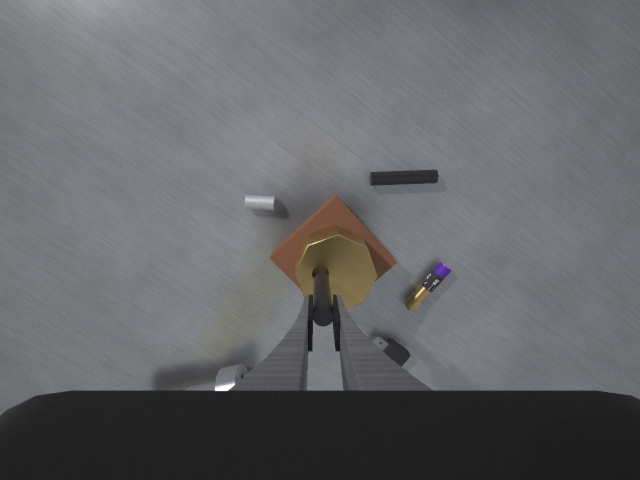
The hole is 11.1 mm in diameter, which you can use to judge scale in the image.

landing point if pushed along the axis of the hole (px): [321, 275]
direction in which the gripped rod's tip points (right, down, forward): [0.00, -0.24, 0.97]

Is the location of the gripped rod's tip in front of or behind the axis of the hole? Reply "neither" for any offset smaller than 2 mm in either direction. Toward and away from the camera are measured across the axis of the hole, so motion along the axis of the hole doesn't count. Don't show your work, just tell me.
neither
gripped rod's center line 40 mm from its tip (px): [322, 309]
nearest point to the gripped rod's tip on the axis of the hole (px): [320, 279]
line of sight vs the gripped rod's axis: 21 deg
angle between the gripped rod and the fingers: 0 deg
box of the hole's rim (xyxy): [312, 265, 329, 282]
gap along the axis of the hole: 9.5 mm
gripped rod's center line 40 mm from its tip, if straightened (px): [322, 309]
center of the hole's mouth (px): [320, 274]
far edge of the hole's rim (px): [321, 282]
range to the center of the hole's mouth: 21.5 cm
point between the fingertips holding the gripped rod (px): [322, 307]
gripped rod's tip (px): [321, 280]
